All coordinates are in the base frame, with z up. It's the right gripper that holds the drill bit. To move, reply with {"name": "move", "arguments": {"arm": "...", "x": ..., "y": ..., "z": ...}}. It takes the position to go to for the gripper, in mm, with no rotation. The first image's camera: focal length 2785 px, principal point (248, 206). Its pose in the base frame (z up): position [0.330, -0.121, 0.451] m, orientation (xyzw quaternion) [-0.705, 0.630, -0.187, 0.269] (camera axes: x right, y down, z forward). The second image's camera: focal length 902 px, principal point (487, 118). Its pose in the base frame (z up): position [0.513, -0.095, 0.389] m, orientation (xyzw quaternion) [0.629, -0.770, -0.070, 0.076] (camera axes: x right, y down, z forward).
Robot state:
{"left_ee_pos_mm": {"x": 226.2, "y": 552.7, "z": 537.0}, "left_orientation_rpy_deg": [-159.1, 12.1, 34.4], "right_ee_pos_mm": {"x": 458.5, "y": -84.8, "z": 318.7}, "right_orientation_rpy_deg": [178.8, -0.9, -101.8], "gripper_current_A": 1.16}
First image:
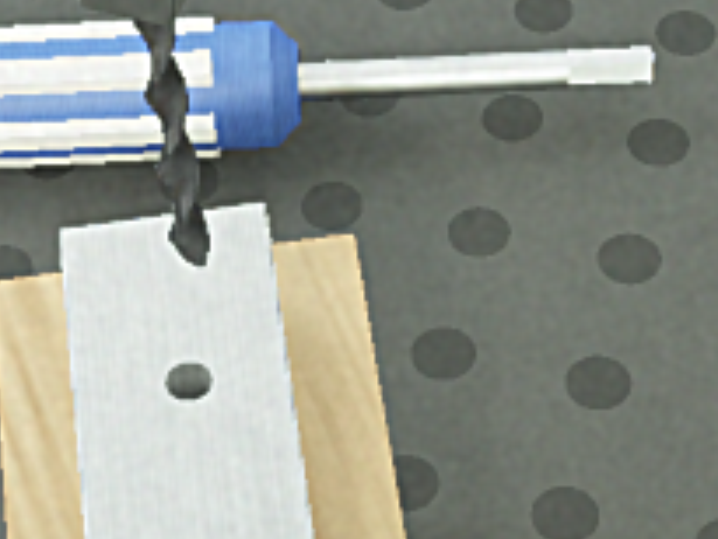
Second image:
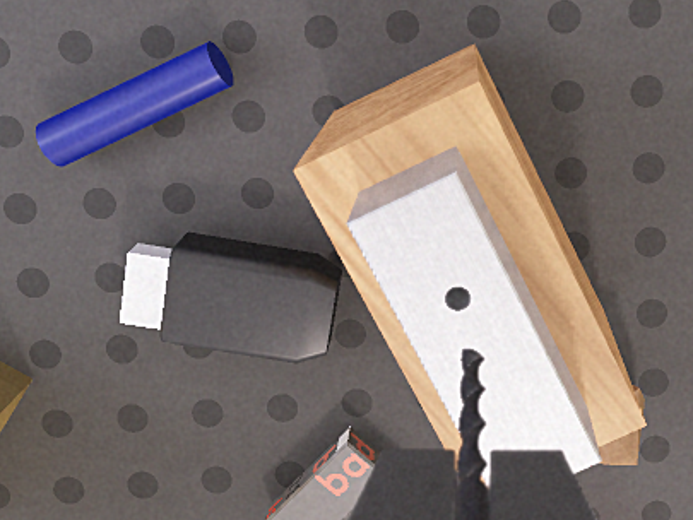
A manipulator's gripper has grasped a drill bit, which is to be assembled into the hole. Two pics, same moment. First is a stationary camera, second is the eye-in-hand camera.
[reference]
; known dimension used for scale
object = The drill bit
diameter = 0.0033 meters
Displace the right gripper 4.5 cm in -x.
{"name": "move", "arguments": {"arm": "right", "x": 413.5, "y": -84.8, "z": 318.7}}
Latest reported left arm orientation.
[-159.1, 12.1, 34.4]
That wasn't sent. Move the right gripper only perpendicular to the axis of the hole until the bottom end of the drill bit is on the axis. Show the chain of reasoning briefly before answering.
Now at {"x": 458.5, "y": -84.8, "z": 318.7}
Move by {"x": 0.5, "y": 2.0, "z": 0.0}
x: 458.5 + 0.5 = 459.0
y: -84.8 + 2.0 = -82.8
z: 318.7 + 0.0 = 318.7
Final answer: {"name": "move", "arguments": {"arm": "right", "x": 459.0, "y": -82.8, "z": 318.7}}
